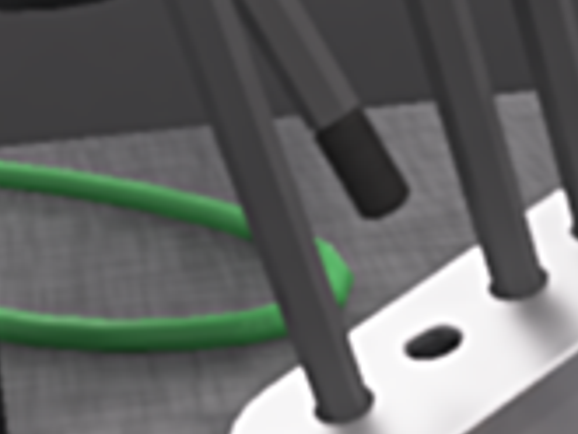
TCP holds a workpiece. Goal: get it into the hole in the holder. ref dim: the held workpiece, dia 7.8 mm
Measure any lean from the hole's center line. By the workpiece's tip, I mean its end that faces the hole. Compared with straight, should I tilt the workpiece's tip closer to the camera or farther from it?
Farther from the camera.
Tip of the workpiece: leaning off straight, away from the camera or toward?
Toward
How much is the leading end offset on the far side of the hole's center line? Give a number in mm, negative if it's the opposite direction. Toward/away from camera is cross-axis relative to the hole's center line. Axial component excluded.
0.0
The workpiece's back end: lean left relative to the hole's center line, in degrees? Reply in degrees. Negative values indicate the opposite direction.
12.3
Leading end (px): (389, 209)
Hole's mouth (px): (432, 342)
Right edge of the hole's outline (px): (461, 333)
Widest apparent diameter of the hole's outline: 61 px
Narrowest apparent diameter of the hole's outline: 33 px
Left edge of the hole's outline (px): (403, 351)
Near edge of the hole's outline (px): (438, 358)
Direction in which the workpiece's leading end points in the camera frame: [0.53, 0.83, 0.16]
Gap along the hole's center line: 22.6 mm
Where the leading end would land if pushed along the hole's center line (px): (432, 342)
